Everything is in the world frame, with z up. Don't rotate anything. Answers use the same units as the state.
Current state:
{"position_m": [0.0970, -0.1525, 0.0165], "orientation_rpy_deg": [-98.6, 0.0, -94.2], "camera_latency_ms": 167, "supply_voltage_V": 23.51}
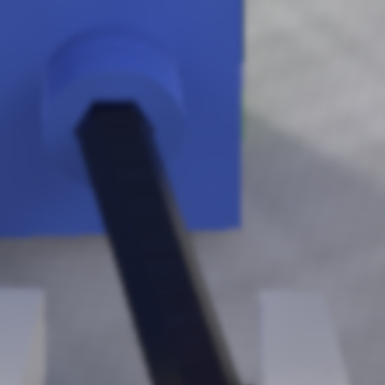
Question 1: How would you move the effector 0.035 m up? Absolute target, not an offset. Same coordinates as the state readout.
[0.0970, -0.1525, 0.0515]
